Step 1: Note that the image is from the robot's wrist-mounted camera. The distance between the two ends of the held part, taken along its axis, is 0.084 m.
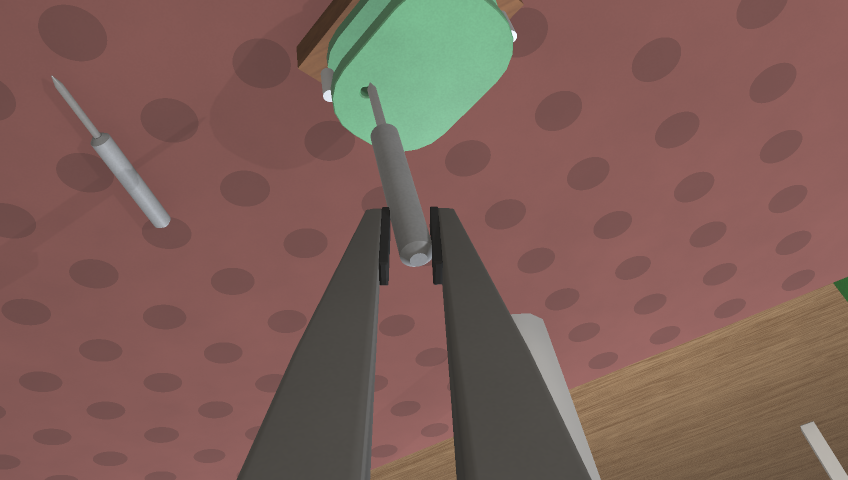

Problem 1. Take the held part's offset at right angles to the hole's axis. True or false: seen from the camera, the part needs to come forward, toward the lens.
False
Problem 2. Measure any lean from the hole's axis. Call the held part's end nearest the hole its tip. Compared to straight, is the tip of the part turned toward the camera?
No
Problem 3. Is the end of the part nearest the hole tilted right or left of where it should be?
left
